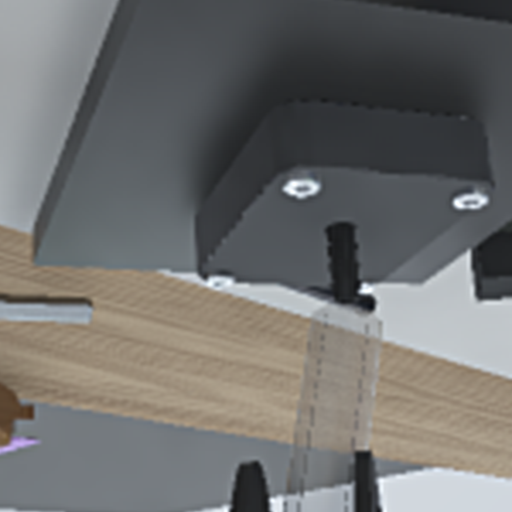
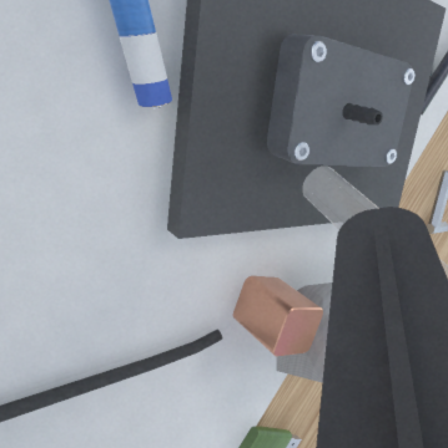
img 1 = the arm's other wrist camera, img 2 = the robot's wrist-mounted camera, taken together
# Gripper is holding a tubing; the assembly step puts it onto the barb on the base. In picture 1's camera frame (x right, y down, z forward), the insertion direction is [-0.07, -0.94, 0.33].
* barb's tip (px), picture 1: (347, 300)
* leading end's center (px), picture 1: (347, 319)
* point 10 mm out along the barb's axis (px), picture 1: (352, 347)
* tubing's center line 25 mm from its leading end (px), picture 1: (327, 469)
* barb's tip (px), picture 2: (378, 118)
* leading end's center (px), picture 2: (318, 182)
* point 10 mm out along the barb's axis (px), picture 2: (398, 123)
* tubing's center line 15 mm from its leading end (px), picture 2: (349, 210)
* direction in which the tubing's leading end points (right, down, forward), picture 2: [-0.58, -0.55, 0.60]
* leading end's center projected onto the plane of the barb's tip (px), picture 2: (281, 167)
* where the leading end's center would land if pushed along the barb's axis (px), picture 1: (337, 216)
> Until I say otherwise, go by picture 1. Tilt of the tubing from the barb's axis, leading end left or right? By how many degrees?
right, 12°
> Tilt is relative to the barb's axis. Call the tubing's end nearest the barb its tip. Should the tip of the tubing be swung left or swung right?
It should be swung left.
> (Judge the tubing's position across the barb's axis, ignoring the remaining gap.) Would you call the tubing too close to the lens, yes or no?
Yes
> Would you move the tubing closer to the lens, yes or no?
No
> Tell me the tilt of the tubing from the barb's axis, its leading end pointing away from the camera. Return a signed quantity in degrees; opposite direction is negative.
8
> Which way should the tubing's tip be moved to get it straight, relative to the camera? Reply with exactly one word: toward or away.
toward
